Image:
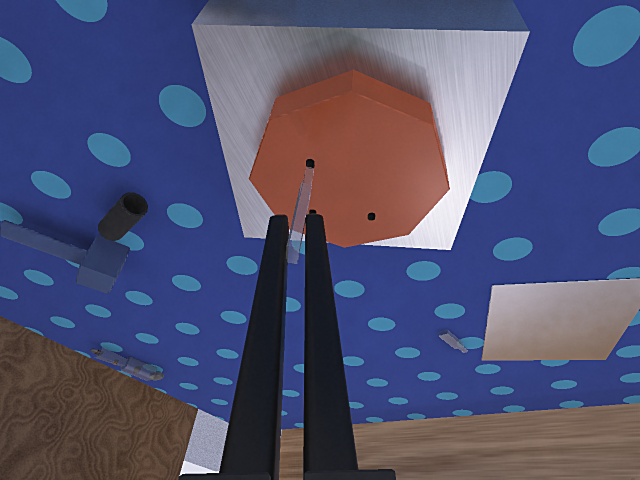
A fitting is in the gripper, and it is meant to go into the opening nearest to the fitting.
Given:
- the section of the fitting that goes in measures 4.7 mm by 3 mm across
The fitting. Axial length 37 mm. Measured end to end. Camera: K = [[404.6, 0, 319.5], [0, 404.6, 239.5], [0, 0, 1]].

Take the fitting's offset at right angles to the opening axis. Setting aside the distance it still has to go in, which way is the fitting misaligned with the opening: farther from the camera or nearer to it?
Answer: Nearer
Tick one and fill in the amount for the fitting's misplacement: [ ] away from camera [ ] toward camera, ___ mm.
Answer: Toward camera, 5 mm
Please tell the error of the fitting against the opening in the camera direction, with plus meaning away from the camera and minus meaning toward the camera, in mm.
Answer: -5 mm
